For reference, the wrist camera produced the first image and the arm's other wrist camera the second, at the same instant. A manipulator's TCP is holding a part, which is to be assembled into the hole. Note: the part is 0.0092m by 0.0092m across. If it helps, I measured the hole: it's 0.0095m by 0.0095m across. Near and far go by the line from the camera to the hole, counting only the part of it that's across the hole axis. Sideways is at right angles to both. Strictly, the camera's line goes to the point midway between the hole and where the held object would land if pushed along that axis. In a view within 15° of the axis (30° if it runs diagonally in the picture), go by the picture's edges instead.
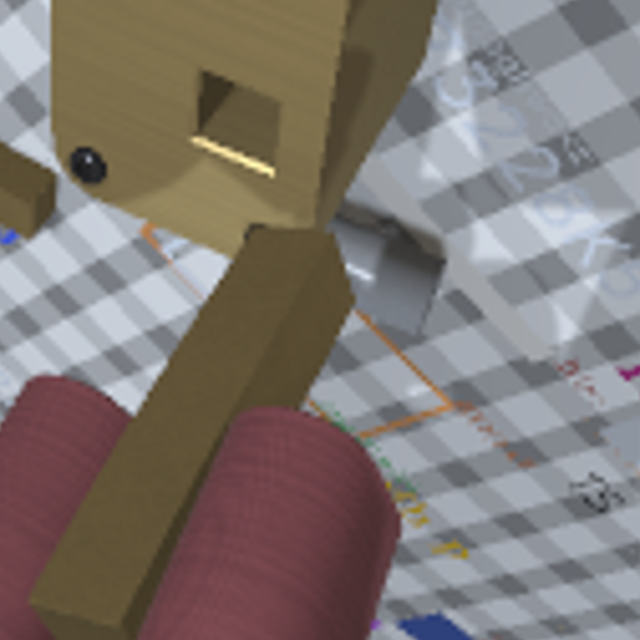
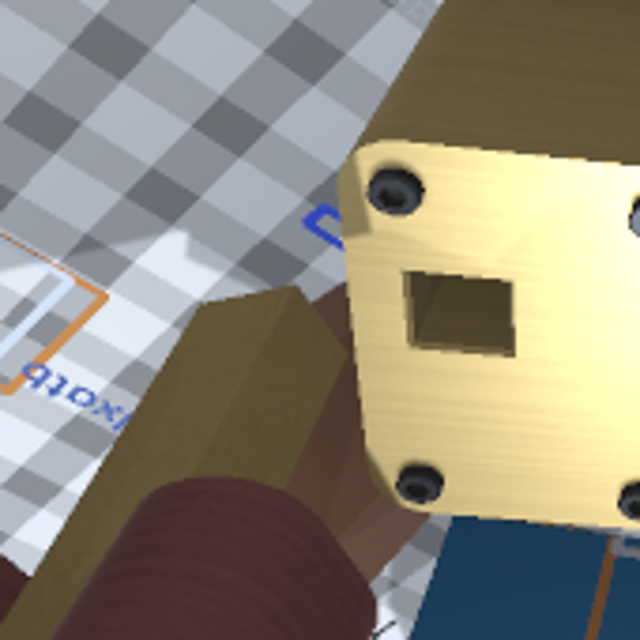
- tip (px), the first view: [306, 262]
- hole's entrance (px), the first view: [235, 122]
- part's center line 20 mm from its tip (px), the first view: [227, 399]
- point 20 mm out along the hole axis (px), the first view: [148, 244]
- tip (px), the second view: [276, 327]
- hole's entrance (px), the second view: [459, 314]
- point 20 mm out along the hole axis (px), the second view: [389, 482]
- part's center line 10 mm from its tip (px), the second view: [227, 417]
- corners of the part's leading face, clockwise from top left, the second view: [201, 301], [297, 281], [349, 352], [256, 370]
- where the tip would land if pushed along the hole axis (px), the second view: [317, 257]
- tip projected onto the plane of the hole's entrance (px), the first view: [338, 206]
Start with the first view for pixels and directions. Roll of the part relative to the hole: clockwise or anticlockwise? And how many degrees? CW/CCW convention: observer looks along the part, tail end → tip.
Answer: 23° anticlockwise
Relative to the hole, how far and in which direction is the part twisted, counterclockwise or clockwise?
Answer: It's twisted 23° counterclockwise.
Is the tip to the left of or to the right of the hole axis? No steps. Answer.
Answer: right
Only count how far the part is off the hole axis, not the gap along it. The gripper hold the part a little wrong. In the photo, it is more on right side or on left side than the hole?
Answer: Right side
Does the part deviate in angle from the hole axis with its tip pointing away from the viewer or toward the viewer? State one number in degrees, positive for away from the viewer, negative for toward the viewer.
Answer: 2
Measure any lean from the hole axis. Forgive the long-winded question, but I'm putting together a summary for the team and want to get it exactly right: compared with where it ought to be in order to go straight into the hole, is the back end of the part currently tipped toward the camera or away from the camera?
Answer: Toward
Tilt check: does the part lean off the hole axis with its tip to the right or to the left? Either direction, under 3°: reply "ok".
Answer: ok
